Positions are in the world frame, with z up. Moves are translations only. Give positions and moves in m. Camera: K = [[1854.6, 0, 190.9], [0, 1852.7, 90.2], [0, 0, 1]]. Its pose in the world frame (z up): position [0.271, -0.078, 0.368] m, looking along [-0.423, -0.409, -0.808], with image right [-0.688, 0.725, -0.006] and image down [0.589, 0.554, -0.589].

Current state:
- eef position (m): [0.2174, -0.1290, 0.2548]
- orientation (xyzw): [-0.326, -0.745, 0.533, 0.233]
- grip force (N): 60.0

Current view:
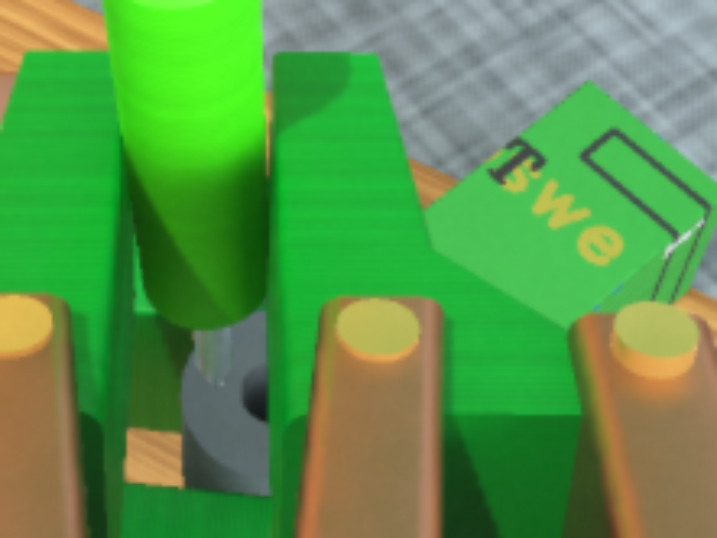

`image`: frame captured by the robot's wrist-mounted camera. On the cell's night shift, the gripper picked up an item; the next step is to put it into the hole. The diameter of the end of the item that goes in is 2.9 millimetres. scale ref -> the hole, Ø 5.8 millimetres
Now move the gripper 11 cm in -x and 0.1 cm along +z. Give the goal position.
[0.1074, -0.1290, 0.2558]
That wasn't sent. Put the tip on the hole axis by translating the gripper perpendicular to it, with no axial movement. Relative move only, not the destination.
[-0.0039, 0.0030, 0.0000]
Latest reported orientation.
[-0.326, -0.745, 0.533, 0.233]
